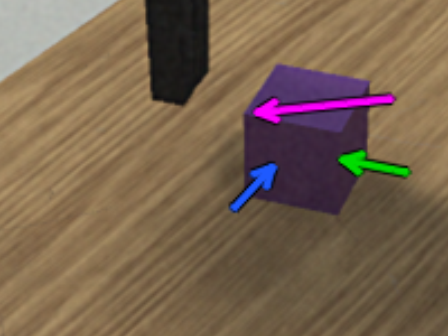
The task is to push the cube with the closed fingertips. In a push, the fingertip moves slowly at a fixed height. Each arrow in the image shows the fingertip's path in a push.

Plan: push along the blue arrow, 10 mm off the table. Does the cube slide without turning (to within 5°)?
No
